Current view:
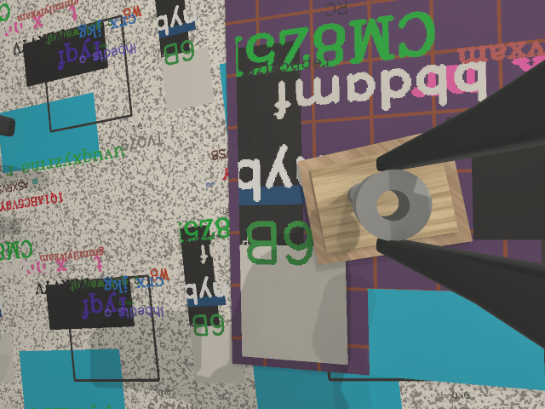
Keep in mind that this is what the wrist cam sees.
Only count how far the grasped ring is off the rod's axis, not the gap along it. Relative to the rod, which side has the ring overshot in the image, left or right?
Right

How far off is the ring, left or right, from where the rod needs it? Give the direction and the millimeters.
8 mm right

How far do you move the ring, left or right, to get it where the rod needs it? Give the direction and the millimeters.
8 mm left

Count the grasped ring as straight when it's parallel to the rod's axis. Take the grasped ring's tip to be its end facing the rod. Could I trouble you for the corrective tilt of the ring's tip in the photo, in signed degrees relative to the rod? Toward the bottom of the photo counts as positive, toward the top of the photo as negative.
+4°

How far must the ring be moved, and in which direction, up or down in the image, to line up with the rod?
4 mm up

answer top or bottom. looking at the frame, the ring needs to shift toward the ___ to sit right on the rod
top

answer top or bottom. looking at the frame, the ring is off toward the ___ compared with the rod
bottom
